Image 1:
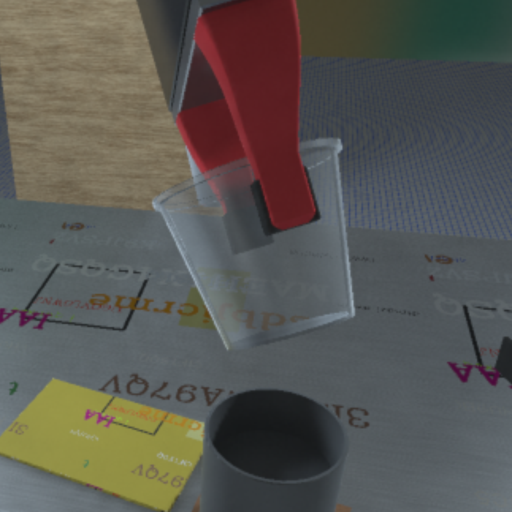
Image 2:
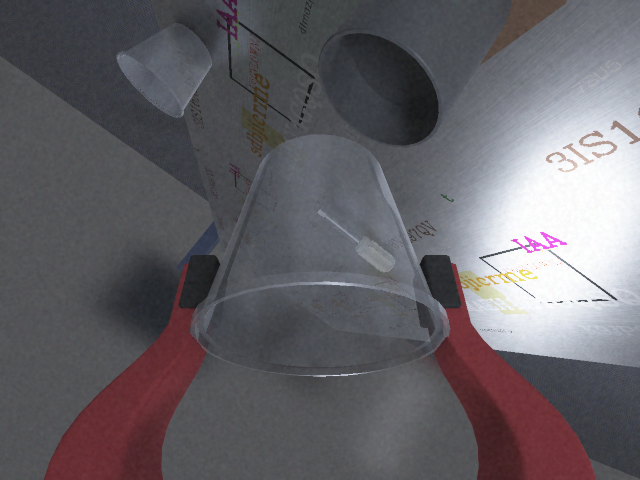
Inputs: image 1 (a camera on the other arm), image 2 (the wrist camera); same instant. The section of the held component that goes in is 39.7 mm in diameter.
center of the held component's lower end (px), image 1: (289, 331)
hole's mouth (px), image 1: (275, 431)
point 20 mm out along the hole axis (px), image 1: (281, 385)
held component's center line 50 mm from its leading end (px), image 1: (244, 176)
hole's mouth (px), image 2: (376, 96)
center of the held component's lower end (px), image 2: (320, 185)
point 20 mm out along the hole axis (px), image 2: (346, 137)
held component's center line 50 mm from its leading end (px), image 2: (320, 340)
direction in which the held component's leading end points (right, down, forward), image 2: [0.00, -0.81, 0.58]
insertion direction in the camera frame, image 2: [0.54, -0.79, 0.29]
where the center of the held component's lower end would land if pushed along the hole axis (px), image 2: (381, 100)
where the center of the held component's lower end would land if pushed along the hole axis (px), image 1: (276, 427)

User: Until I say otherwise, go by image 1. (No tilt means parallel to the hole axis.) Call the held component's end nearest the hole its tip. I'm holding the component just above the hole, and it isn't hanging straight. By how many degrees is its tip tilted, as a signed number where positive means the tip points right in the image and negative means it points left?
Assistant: 23°

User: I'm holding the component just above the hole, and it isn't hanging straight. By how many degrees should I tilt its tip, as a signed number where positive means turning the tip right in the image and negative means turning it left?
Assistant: -23°

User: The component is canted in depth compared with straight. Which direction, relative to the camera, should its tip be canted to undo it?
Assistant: Away from the camera

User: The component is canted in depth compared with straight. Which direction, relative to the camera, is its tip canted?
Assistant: Toward the camera

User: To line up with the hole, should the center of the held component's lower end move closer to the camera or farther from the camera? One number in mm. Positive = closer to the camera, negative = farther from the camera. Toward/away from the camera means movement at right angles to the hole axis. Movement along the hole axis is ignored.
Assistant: +2.3
